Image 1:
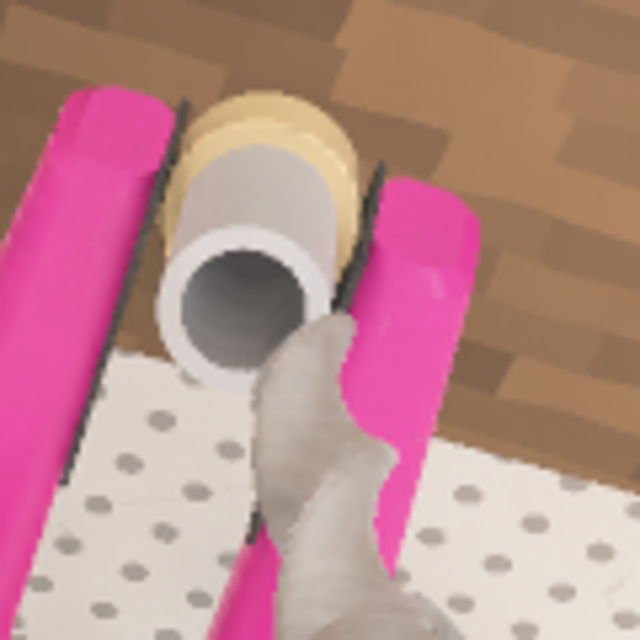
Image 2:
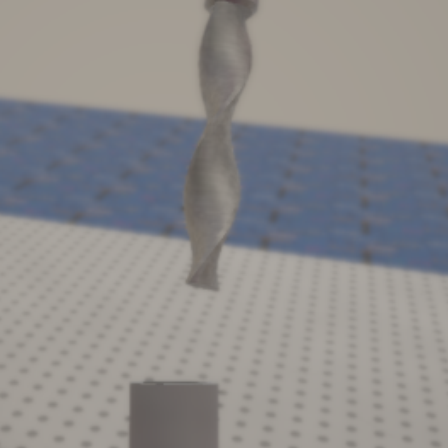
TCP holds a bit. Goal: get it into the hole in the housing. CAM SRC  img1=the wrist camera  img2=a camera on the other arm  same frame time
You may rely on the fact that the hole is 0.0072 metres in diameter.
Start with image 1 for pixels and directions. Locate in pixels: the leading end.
(303, 360)
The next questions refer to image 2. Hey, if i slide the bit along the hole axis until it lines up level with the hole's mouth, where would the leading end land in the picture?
(202, 382)
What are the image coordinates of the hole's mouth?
(174, 382)
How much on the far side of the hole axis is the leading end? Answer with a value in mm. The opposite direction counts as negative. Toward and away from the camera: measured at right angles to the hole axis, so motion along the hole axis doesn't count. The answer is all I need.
2
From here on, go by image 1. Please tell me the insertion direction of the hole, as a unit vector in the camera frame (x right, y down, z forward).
[0.02, -0.13, 0.99]
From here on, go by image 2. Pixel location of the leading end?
(202, 286)
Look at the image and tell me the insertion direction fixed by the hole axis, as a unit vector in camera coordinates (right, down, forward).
[-0.01, 0.98, -0.20]
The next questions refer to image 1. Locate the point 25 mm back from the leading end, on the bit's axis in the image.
(347, 576)
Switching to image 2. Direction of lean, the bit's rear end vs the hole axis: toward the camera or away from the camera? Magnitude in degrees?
away, 2 degrees
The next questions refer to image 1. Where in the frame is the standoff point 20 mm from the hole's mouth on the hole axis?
(220, 452)
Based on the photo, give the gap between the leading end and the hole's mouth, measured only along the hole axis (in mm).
11 mm
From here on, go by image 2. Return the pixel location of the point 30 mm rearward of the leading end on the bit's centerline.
(227, 45)
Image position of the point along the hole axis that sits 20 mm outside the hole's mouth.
(175, 203)
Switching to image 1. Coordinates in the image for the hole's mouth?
(244, 310)
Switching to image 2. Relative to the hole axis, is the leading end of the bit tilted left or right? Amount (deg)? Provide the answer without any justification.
left, 6 degrees
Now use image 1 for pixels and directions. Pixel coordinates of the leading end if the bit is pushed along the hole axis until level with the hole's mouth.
(310, 292)
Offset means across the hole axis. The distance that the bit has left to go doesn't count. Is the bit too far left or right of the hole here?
right
